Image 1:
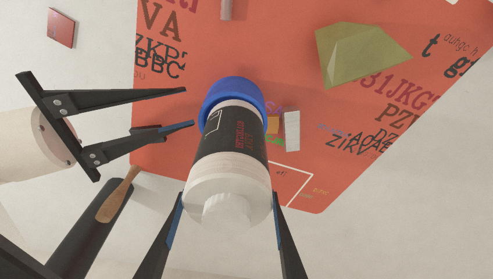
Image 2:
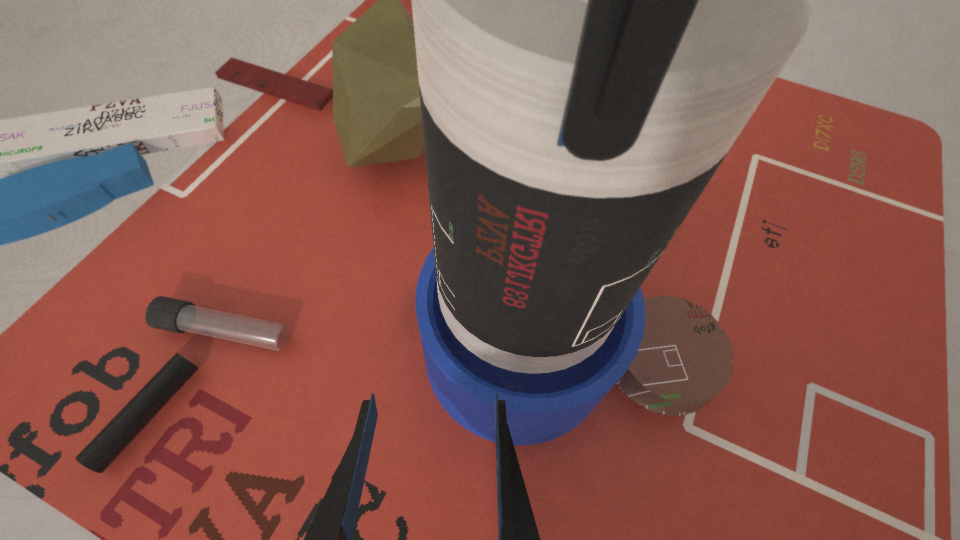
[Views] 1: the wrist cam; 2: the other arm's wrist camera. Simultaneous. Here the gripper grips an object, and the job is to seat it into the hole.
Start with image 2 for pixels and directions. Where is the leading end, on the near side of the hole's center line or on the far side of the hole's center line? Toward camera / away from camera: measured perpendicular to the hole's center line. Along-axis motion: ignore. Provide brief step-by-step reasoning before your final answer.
Image 2: leading end at x=527, y=288, hole at x=530, y=295
Image 1: leading end at x=235, y=124, hole at x=232, y=125
Let g be the gap along the axis, d the offset away from image 2's camera, and s the offset to the right in image 2
s ≈ -1.5 mm
In image 2 it looks 2.2 mm out along the axis: 0.48 g + 0.88 d + 0.01 s = 2.2
In image 1 it looks 2.5 mm across the axis (right is positive): 1.0 d - 0.05 s = 2.5
Solving: g = 0.2 mm, d = 2.4 mm
Answer: Far side
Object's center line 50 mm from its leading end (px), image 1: x=232, y=151
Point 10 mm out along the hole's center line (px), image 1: x=232, y=129
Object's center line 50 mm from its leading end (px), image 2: x=549, y=198
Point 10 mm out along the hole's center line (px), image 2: x=534, y=281
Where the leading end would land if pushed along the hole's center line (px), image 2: x=527, y=289
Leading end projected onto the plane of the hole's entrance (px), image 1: x=235, y=124
